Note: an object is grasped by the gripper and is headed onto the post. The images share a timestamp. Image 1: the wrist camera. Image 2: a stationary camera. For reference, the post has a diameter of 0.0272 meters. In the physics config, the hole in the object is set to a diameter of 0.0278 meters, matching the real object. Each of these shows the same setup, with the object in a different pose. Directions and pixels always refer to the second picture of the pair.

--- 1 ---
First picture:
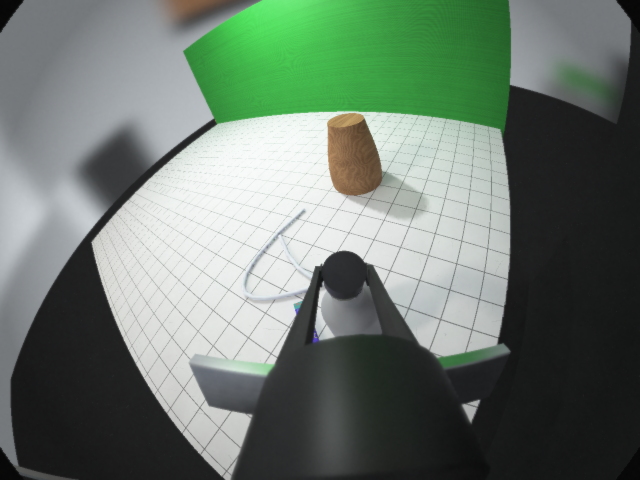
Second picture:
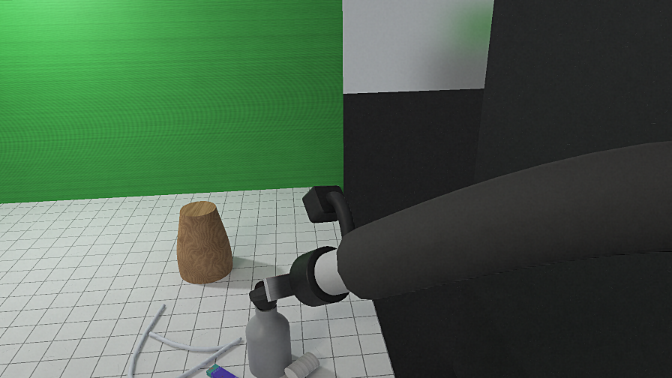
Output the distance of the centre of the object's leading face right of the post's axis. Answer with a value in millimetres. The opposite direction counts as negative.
-1

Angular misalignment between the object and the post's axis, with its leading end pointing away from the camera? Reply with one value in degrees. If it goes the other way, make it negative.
9

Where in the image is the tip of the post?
(265, 305)

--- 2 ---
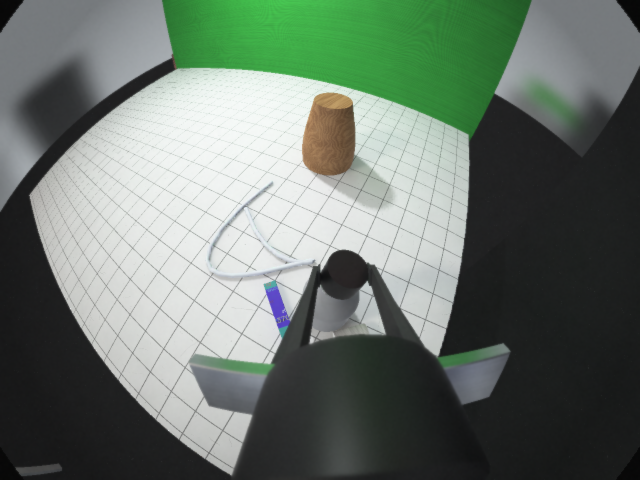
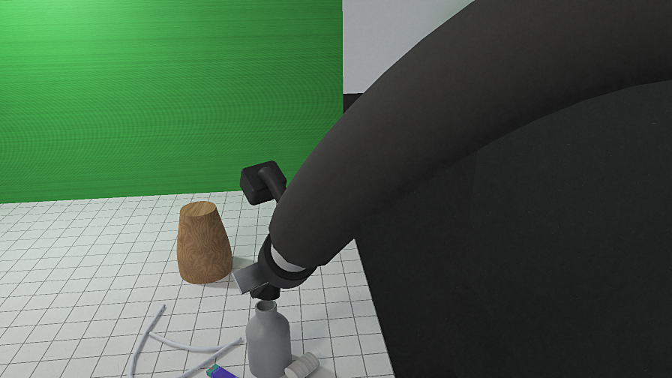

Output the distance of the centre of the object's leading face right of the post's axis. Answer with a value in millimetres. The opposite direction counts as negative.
3

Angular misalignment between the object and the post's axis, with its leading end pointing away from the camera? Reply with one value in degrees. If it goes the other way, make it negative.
-11

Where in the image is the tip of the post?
(265, 305)
